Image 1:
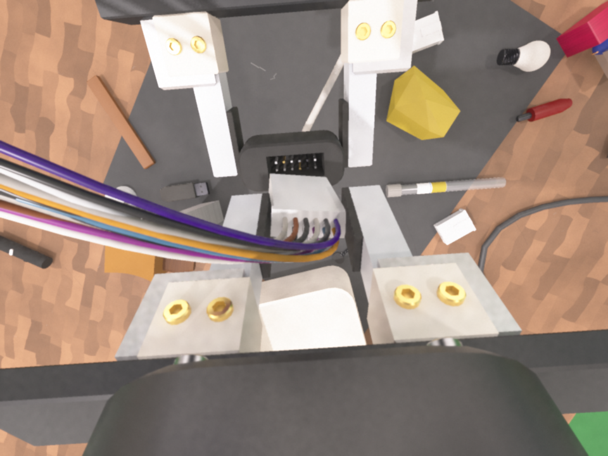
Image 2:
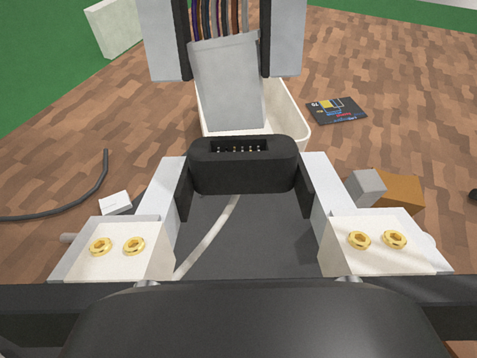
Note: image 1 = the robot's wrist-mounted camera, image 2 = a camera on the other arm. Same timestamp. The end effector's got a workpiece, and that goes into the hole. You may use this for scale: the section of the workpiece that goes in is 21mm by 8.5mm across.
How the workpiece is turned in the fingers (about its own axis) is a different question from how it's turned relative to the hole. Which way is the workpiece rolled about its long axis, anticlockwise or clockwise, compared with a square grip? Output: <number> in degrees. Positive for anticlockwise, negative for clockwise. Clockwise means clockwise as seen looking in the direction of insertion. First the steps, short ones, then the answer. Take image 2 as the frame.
Across its leading end, its midline runs from (211, 127) to (265, 123)
Square in the fingers, that would run from (210, 130) to (265, 121)
So it's rolled about 11° clockwise
=> -11
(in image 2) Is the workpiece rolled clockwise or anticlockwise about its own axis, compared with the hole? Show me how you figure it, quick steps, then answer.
Across its leading end, its midline runs from (211, 127) to (265, 123)
Matched to the hole, that would run from (210, 130) to (265, 121)
So it's rolled about 11° clockwise
=> Clockwise
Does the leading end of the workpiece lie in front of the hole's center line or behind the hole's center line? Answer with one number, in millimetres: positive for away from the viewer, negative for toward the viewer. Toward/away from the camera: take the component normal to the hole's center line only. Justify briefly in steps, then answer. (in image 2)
Image 2: leading end at (237, 125), hole at (238, 145)
Image 1: leading end at (297, 185), hole at (295, 166)
Let g be the gap along the axis, d the offset away from image 2's camera, and s the offset to the right in image 2
s ≈ 0.1 mm
In image 2 it looks 7.3 mm out along the axis: 0.89 g + 0.46 d = 7.3
In image 1 it looks 7.2 mm out along the axis: 0.33 g + 0.94 d + 0.09 s = 7.2
Solving: g = 5.2 mm, d = 5.8 mm
=> 5.8
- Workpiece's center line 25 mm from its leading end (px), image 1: (307, 217)
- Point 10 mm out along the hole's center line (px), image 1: (295, 176)
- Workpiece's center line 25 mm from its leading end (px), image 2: (224, 51)
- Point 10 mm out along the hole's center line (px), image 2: (237, 119)
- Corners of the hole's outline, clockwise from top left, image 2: (210, 140), (266, 138), (268, 150), (207, 152)
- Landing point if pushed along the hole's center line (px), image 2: (238, 138)
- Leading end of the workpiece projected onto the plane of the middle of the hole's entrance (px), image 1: (297, 180)
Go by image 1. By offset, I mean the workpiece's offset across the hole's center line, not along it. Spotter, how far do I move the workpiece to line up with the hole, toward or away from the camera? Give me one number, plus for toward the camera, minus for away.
+5.8 mm
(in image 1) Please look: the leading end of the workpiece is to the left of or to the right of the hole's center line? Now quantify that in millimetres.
Right, 0.5 mm
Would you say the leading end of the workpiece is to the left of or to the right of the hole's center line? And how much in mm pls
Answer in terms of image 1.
Right, 0.5 mm
